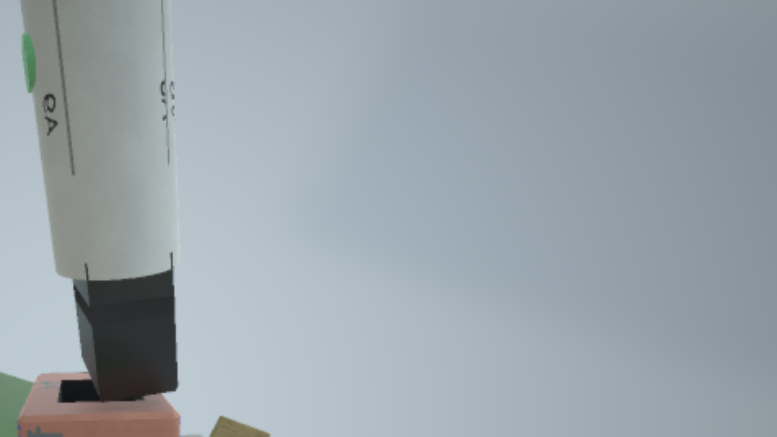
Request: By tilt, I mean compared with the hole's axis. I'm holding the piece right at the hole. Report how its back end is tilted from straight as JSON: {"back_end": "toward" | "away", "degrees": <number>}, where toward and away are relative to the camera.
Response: {"back_end": "toward", "degrees": 12}
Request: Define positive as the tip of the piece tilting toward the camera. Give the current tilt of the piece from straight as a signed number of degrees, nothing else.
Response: -12
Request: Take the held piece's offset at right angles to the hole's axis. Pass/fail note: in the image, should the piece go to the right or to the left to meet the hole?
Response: To the left
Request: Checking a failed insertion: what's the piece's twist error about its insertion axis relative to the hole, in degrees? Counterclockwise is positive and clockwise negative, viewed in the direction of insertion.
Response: 6°
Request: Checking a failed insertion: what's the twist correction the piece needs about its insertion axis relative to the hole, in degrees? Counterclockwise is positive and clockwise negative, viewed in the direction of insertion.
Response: -6°
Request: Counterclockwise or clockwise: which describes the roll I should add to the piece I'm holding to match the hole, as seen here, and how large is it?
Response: Clockwise, 6°.
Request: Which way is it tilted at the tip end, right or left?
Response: right
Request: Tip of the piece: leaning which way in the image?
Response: Right
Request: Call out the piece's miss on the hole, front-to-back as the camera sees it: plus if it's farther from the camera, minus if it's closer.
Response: -5.6 mm
